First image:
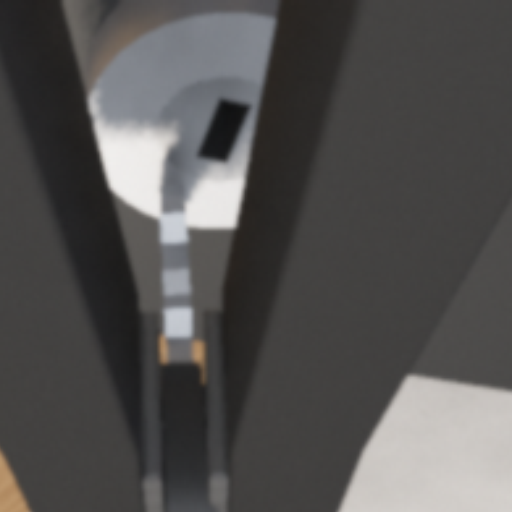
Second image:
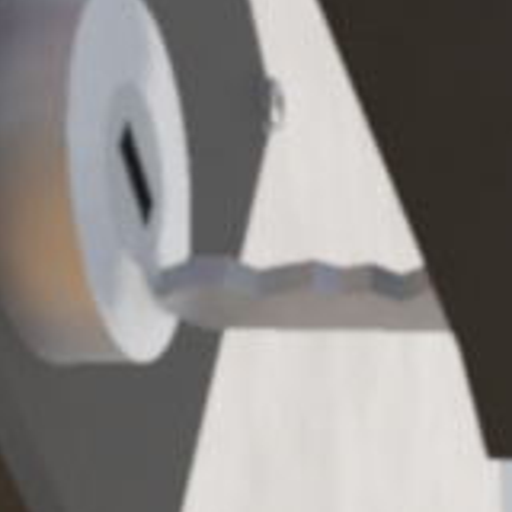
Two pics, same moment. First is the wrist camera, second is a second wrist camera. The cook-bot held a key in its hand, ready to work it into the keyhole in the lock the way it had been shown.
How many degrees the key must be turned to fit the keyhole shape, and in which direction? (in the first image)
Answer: 17° clockwise
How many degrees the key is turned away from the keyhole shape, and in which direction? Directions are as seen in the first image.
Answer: 17° counterclockwise
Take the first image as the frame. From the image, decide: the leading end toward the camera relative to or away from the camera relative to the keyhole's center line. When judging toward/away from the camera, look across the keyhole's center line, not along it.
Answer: Away
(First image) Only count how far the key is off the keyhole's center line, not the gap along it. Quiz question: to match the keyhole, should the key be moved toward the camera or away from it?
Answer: Toward it
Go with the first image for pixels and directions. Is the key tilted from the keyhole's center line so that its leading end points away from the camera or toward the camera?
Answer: Toward
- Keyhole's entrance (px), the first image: (223,131)
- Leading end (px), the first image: (171,191)
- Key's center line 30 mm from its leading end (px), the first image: (184,459)
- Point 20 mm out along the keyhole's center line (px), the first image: (232,300)
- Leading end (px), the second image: (161,291)
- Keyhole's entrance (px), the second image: (136,175)
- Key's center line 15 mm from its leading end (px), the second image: (367,294)
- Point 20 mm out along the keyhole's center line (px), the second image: (419,171)
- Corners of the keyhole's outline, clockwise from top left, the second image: (127,117), (153,203), (145,231), (117,145)
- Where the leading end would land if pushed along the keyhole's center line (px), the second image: (158,291)
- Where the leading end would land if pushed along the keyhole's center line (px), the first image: (171,189)
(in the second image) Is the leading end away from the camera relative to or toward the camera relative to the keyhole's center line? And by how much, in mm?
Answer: Away, 3.4 mm
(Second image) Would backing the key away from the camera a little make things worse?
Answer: Yes
